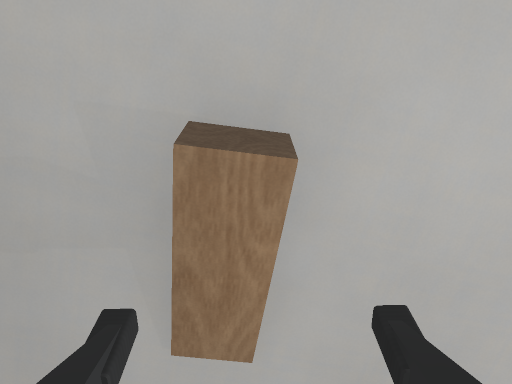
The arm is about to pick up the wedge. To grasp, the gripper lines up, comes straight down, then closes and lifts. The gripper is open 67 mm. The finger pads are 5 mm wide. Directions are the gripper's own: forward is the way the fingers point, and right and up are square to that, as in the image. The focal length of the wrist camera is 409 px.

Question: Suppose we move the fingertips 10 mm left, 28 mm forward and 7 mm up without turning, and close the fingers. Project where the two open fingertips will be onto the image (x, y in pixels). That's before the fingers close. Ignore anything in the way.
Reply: (127, 248) and (322, 246)

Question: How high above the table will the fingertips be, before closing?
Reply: 5 mm

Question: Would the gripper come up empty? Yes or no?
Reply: No

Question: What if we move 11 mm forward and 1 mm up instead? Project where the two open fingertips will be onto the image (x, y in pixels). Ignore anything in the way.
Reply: (146, 295) and (362, 292)
